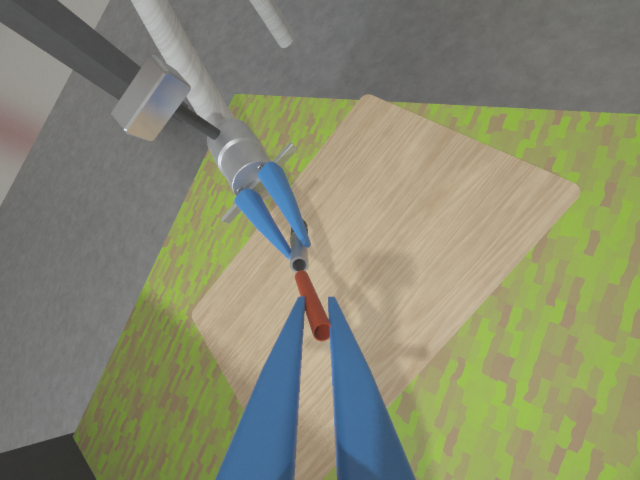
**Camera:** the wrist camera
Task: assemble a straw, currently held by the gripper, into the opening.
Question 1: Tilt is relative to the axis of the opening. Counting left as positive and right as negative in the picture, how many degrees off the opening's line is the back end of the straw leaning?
-8°

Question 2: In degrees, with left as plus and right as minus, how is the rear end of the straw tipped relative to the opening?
-8°

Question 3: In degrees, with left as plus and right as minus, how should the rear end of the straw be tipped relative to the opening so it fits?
+8°

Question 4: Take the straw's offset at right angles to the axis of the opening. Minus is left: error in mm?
1.7 mm

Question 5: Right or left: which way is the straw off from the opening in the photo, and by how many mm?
Right, 1.7 mm

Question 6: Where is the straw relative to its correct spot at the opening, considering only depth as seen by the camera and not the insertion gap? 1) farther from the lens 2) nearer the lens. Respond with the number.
1

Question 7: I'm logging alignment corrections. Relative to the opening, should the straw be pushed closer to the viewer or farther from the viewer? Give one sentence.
It should be pushed closer to the viewer.

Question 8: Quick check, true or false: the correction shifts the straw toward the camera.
True

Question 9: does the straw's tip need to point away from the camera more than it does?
no

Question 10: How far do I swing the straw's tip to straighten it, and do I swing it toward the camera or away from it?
7°, toward the camera

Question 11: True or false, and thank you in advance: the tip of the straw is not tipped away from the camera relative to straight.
False
